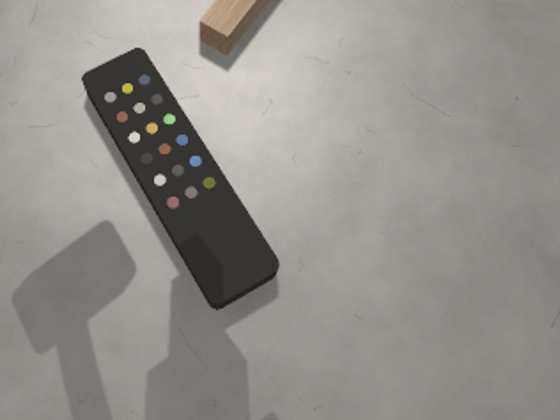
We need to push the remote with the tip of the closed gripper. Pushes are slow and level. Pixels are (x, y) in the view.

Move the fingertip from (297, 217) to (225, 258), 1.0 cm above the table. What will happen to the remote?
It slides, and turns clockwise by about 20° (seen from above).
